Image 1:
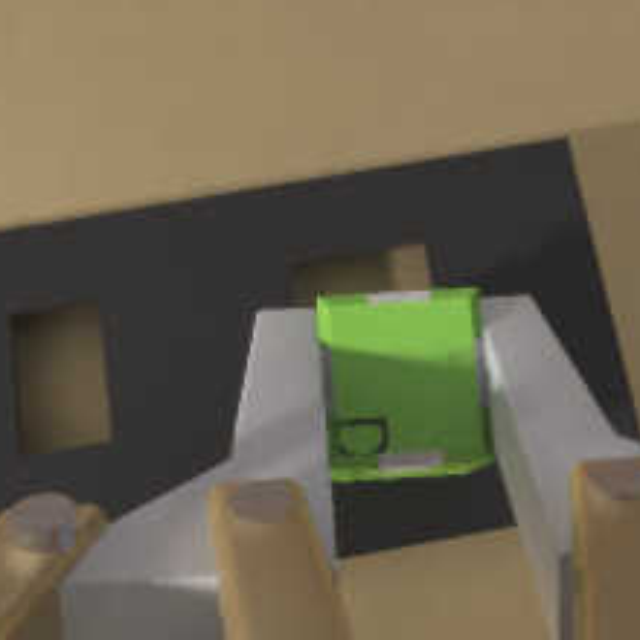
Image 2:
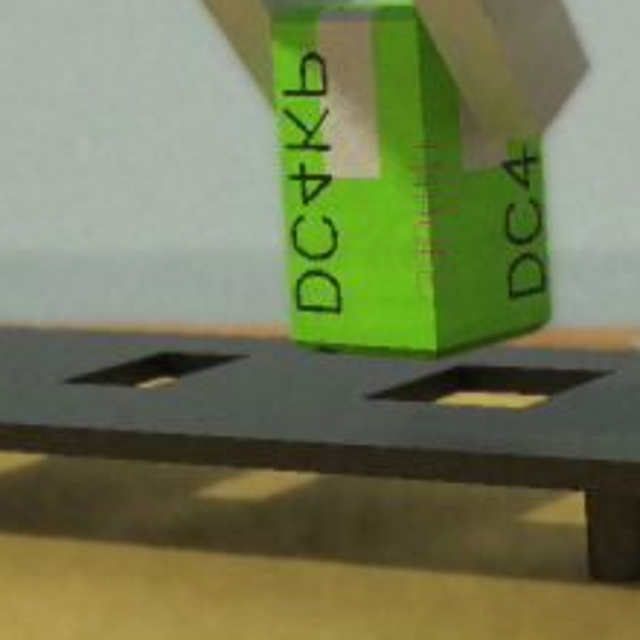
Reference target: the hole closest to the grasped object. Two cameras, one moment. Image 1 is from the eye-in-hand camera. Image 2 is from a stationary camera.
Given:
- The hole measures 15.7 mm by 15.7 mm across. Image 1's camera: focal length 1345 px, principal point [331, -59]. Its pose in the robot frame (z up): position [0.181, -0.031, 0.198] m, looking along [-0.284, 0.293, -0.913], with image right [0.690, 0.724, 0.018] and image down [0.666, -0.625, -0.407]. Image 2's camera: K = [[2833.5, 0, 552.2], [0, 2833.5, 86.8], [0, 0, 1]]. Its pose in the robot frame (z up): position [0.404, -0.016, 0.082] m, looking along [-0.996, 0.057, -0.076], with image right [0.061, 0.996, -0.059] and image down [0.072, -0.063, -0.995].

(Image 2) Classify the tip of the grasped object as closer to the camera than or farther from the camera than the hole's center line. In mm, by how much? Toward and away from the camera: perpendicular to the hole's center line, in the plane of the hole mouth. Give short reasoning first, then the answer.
Tip at [423, 342], hole at [489, 384]
Gap along the axis ≈ 5.3 mm
Pushed straight in, it lands at [428, 406]
Its miss has a component of 17.8 px closer to the camera
Scale that way ≈ 2.22 px/mm
Offset = 17.8 / 2.22 = 8.0 mm
Answer: 8.0 mm closer
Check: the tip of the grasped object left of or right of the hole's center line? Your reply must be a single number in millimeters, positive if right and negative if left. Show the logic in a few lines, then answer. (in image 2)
Tip at [423, 342], hole at [489, 384]
Gap along the axis ≈ 5.3 mm
Pushed straight in, it lands at [428, 406]
Its miss has a component of 62.7 px left
Scale that way ≈ 12.2 px/mm
Offset = 62.7 / 12.2 = 5.1 mm
Answer: -5.1
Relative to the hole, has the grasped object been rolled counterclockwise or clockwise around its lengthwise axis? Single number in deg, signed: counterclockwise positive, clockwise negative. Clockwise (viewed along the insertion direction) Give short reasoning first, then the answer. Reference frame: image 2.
Across its tip, its midline runs from [363, 338] to [486, 346]
Matched to the hole, that would run from [358, 339] to [491, 345]
So it's rolled about 6° clockwise
Answer: -6
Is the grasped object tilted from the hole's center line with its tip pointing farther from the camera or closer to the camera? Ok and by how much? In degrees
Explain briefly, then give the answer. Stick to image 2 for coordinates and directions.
If it were straight, the grasped object would be seen about 81° from end-on
It's seen about 81° from end-on
Its tail end leans 81 - 81 = 0°
Answer: 0°
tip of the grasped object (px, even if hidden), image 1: [387, 404]
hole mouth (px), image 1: [369, 321]
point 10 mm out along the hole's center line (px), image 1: [373, 308]
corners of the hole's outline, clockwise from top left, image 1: [290, 264], [423, 242], [450, 380], [312, 405]
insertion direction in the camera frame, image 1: [-0.02, 0.41, 0.91]
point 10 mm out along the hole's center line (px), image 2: [482, 266]
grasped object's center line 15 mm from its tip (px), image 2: [412, 157]
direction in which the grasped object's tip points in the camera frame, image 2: [0.06, 1.00, 0.08]
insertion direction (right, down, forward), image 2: [0.06, 1.00, 0.08]
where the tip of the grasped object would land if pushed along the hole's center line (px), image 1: [385, 408]
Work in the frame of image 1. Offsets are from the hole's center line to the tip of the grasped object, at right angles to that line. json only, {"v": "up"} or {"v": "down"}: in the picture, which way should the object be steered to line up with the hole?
{"v": "up"}
